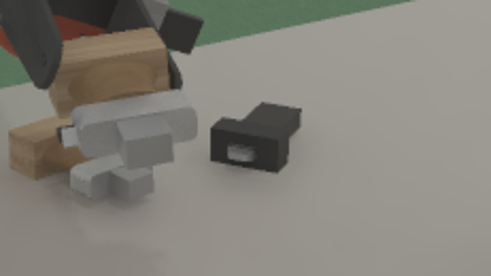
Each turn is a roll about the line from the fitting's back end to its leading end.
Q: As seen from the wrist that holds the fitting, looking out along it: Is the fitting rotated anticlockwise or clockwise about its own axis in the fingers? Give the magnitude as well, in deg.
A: 27° clockwise
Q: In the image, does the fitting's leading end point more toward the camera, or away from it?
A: toward
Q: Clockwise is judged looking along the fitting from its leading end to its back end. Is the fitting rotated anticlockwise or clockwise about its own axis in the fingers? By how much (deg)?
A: 27° anticlockwise
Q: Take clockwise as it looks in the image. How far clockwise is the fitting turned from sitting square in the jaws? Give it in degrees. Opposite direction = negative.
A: -27
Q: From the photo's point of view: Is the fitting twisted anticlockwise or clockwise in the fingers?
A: anticlockwise
